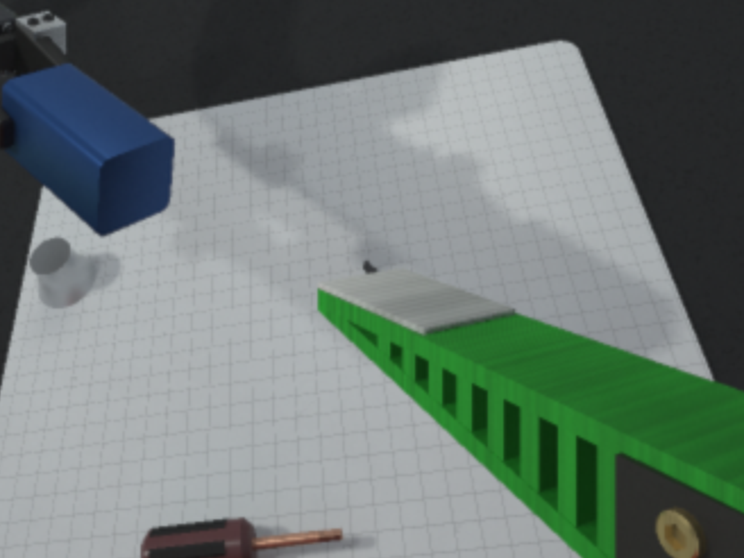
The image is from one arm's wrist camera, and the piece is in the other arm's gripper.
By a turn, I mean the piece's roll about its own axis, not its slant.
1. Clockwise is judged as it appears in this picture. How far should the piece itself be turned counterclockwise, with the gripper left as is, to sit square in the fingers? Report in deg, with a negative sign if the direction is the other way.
+0.5
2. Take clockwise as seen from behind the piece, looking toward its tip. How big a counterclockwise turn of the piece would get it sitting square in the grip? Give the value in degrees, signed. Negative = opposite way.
-0.5
